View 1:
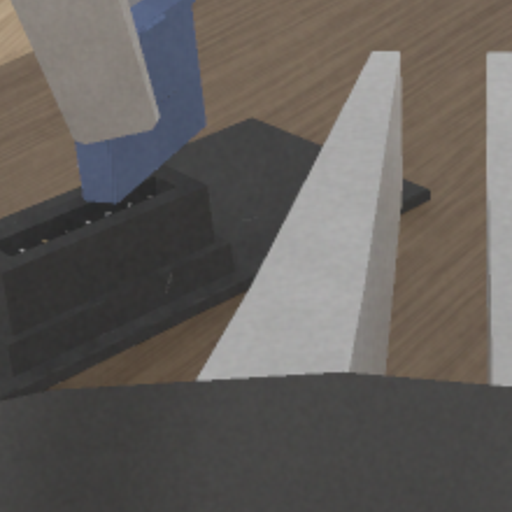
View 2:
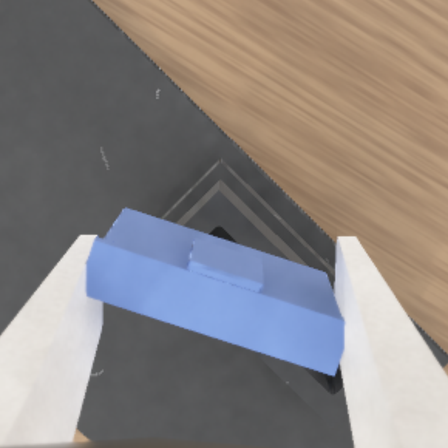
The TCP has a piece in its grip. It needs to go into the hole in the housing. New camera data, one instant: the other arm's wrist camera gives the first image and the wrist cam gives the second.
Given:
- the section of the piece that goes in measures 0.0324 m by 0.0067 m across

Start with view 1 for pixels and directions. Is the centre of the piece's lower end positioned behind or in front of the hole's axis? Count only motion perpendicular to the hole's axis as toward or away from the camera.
Behind
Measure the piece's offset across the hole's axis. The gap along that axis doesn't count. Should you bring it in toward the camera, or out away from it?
In toward the camera
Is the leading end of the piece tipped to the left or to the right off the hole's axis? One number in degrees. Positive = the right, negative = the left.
0
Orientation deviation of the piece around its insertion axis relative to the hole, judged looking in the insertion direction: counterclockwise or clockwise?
counterclockwise
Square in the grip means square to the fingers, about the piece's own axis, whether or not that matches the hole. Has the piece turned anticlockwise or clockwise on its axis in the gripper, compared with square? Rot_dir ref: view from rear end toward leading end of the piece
Clockwise
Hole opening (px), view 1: [86, 214]
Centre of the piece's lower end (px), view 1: [148, 161]
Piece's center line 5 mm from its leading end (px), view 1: [144, 135]
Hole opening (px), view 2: [276, 311]
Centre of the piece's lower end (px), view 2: [219, 260]
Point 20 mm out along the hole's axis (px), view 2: [282, 352]
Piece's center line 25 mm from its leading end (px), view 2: [215, 306]
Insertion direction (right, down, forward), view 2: [0.04, -0.17, 0.98]
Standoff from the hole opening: 5.2 mm
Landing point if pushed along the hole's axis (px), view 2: [219, 252]
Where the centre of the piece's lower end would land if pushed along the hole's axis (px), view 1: [151, 188]
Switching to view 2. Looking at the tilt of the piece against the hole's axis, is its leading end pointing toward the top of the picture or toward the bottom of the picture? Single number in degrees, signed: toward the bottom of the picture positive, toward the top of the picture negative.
0
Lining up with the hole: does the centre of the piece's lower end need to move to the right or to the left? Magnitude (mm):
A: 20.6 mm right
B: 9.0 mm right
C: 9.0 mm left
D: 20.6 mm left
B
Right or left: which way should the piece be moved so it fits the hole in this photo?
right
